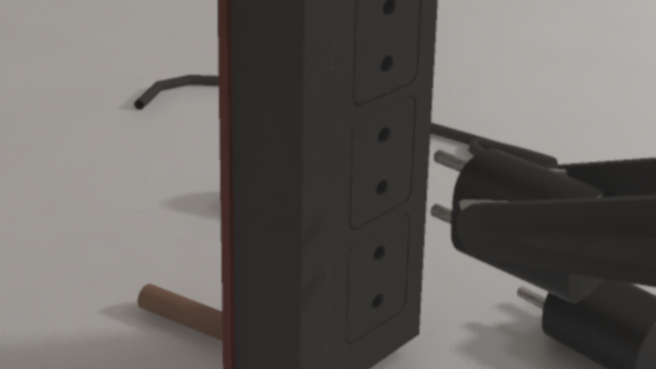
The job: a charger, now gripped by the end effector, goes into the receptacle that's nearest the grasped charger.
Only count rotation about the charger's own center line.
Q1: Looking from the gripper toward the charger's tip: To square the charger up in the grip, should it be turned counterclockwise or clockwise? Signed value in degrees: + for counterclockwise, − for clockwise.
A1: 0.0
